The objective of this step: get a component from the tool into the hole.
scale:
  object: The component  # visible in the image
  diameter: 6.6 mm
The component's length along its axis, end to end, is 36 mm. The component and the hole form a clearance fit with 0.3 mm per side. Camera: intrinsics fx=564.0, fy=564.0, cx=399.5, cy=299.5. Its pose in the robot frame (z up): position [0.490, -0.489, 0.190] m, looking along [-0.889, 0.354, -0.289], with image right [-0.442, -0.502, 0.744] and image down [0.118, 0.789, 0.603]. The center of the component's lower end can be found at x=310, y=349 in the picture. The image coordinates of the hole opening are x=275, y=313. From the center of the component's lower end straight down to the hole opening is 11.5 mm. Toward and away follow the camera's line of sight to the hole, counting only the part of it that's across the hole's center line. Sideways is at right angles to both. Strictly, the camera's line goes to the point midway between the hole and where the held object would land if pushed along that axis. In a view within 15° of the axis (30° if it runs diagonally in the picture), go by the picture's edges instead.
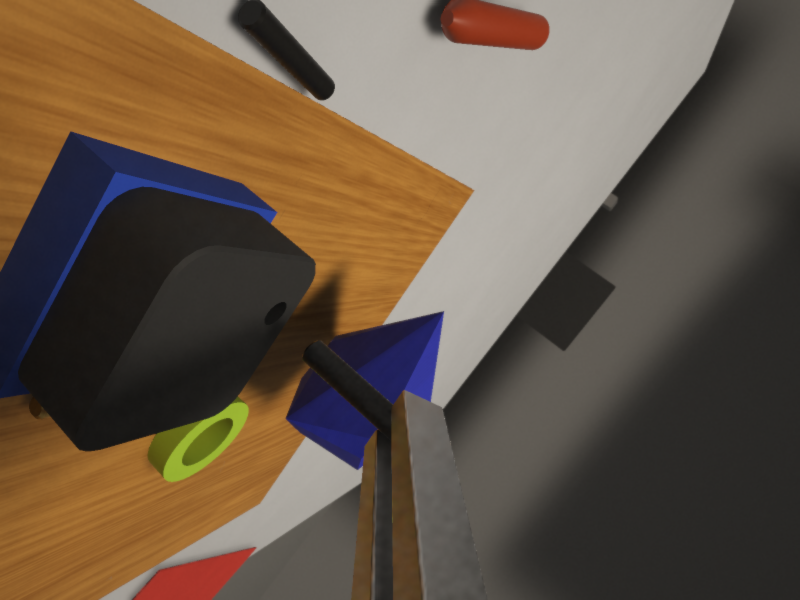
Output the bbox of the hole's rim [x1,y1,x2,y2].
[264, 301, 286, 325]

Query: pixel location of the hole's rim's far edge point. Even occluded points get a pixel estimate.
x=280, y=317

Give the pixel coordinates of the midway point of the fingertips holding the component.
x=402, y=424

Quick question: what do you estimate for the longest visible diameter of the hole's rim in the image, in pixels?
30 px

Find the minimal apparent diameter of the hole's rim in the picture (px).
13 px

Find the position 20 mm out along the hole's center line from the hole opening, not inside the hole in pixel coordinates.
x=333, y=365

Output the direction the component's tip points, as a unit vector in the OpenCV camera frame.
[-0.74, -0.60, 0.29]

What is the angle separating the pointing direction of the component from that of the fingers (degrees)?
57°

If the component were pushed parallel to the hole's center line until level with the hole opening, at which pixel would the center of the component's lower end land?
x=278, y=320

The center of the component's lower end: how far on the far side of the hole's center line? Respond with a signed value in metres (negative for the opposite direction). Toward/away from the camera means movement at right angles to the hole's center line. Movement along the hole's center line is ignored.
0.0040

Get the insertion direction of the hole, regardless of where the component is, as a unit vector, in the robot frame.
[0.00, 0.00, -1.00]

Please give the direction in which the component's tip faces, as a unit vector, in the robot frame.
[0.00, 0.00, -1.00]

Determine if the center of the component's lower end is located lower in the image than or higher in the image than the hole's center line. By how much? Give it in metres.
Lower, 0.0008 m

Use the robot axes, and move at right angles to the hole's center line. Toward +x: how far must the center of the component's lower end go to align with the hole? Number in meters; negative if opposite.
0.0030

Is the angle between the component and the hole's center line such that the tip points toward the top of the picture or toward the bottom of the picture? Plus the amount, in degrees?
0°
